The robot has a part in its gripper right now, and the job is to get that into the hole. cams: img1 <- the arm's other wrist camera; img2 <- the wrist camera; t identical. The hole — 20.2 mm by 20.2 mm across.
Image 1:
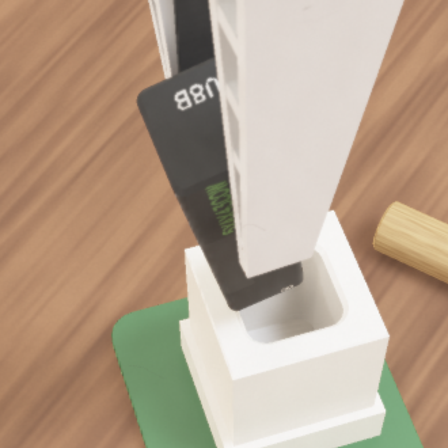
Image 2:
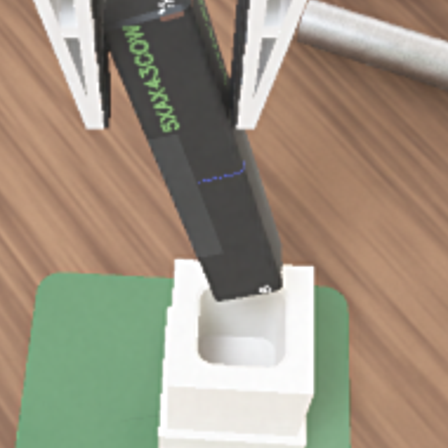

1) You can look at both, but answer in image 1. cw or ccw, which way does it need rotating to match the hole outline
cw
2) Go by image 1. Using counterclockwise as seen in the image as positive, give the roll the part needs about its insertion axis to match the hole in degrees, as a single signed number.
-4
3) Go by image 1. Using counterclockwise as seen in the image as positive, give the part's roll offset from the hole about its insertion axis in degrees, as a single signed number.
4
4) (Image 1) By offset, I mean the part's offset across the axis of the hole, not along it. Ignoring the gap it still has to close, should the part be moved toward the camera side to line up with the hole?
No
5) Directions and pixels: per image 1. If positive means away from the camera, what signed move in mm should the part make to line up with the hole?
+2 mm
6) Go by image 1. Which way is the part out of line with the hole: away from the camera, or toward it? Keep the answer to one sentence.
It is out of line toward the camera.
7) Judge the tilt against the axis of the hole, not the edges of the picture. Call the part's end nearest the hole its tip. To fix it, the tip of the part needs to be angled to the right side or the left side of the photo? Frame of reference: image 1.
It needs to be angled to the left side.
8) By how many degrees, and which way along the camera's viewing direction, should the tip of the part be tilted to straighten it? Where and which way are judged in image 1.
22° toward the camera
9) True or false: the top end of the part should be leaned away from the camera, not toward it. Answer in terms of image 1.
True
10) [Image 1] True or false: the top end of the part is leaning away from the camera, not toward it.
False
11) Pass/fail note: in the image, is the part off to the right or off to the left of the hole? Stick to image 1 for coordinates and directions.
Off to the left
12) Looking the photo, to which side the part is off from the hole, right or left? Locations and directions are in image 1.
Left
